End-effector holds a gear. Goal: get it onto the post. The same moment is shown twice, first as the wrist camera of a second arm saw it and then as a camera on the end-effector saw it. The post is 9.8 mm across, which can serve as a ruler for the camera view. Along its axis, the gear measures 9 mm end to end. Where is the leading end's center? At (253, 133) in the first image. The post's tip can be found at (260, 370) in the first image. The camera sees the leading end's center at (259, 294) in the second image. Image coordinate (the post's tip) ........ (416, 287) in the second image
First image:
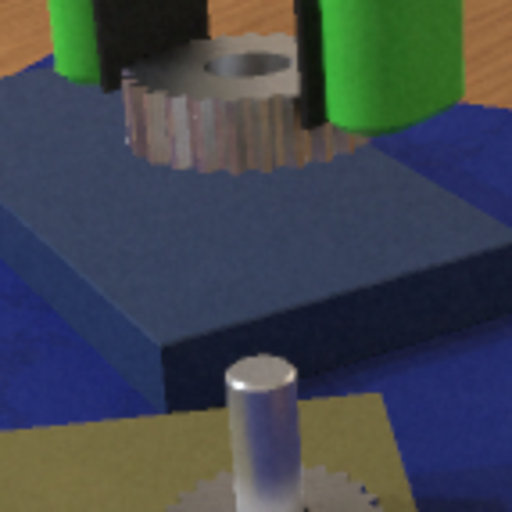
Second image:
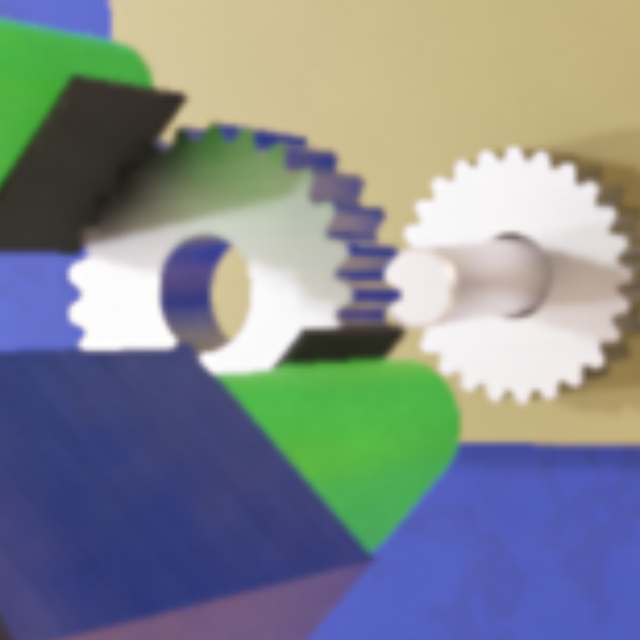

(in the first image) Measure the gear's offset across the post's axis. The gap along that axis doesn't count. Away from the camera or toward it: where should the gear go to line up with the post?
Toward it
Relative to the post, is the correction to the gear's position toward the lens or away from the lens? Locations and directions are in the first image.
Toward the lens
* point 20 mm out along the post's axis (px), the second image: (324, 299)
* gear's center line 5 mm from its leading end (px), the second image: (229, 294)
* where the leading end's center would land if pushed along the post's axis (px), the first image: (270, 364)
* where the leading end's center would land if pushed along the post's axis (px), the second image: (427, 275)
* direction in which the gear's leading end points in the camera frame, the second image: [0.53, 0.02, 0.85]
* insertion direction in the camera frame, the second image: [0.53, -0.05, 0.85]
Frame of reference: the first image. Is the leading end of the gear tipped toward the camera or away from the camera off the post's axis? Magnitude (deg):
4 deg toward
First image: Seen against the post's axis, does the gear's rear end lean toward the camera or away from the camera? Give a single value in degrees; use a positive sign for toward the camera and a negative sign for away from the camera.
-4
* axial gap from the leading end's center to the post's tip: 0.034 m
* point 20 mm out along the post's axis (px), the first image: (250, 238)
